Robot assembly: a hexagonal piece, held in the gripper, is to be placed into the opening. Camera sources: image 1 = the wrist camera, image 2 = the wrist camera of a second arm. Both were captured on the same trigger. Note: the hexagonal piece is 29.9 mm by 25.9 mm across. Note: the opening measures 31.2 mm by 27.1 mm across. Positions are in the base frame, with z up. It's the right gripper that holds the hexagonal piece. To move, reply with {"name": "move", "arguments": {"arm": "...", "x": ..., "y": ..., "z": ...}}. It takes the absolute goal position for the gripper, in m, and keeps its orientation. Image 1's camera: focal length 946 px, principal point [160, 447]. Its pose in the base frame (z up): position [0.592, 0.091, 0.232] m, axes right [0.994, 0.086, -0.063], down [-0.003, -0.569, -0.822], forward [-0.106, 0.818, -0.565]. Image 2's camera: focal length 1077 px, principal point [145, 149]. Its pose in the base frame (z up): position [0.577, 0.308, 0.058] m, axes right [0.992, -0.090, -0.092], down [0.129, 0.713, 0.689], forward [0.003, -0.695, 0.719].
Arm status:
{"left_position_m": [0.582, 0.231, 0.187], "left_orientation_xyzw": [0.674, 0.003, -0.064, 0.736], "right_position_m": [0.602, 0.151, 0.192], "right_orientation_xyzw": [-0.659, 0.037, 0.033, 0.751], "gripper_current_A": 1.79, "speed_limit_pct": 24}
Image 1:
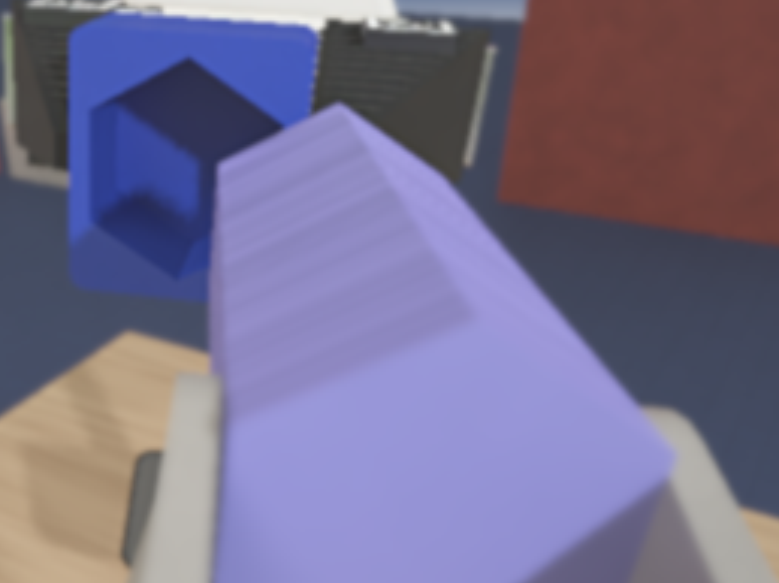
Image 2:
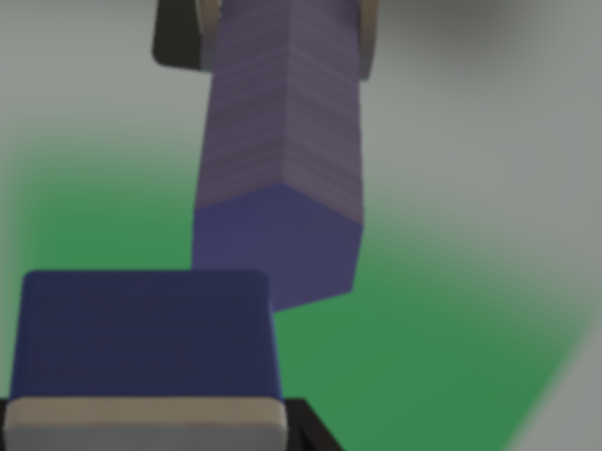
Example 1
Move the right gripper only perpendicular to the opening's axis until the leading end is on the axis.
{"name": "move", "arguments": {"arm": "right", "x": 0.582, "y": 0.153, "z": 0.194}}

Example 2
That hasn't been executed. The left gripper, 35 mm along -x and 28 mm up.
{"name": "move", "arguments": {"arm": "left", "x": 0.547, "y": 0.231, "z": 0.215}}
